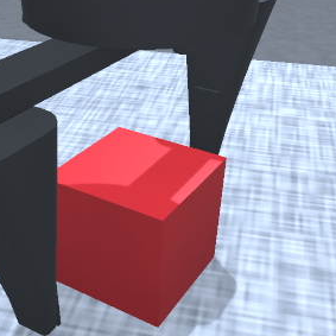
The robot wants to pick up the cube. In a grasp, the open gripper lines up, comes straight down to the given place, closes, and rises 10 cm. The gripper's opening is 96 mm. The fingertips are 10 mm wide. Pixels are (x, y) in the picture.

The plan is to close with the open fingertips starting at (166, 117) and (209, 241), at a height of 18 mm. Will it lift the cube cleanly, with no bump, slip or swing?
No.
